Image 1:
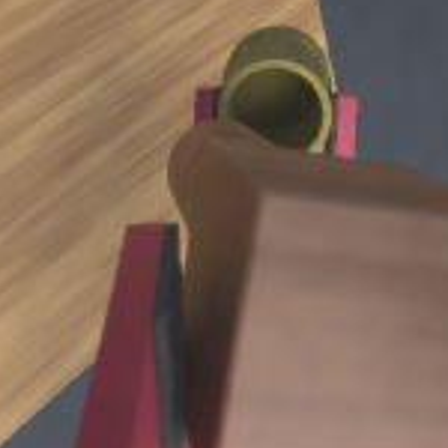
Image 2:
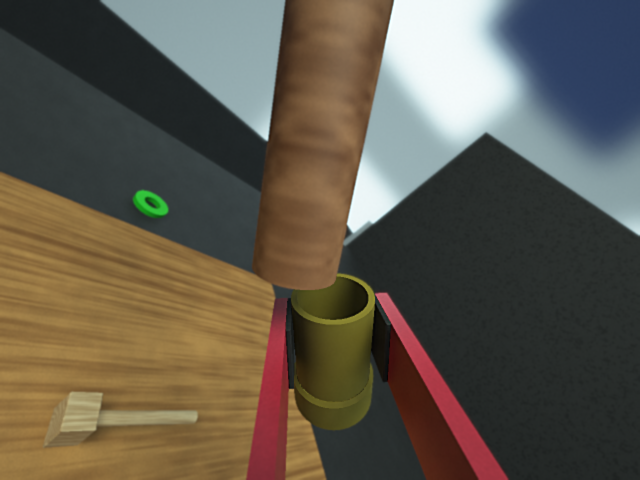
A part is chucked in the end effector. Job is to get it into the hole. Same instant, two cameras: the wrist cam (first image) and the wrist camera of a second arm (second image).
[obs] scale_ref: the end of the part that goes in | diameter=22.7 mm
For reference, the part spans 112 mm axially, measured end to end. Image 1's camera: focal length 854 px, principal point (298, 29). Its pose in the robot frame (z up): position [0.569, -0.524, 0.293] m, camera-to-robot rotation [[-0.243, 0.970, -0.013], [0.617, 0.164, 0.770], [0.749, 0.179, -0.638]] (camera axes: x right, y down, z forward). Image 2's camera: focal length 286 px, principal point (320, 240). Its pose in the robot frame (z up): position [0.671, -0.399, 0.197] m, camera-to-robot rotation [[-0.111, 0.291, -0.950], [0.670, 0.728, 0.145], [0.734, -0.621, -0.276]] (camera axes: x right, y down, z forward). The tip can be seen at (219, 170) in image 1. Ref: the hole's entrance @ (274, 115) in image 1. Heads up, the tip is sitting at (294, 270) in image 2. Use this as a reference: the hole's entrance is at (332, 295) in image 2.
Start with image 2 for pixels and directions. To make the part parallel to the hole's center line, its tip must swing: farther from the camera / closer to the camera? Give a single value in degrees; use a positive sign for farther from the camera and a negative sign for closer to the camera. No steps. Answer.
10
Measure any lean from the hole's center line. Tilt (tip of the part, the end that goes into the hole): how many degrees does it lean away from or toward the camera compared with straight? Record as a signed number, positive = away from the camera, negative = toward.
-10°
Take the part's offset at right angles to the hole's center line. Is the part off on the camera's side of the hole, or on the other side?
the camera's side
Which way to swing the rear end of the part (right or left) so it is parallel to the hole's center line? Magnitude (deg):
left, 12°
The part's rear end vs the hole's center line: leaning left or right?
right
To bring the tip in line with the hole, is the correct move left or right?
right
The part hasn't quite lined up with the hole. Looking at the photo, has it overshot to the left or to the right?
It has overshot to the left.
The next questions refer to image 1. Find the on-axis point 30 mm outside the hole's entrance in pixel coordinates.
(271, 151)
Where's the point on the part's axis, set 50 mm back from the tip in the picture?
(261, 219)
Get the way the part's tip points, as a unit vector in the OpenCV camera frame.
[-0.23, 0.00, 0.97]
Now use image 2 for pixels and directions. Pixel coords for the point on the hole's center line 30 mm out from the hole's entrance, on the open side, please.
(332, 207)
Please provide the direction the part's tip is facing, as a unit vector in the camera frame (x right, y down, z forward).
[-0.18, 0.95, 0.27]
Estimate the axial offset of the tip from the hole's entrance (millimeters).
16 mm
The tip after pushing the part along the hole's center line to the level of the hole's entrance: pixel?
(297, 316)
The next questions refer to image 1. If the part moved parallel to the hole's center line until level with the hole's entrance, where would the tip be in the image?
(224, 150)
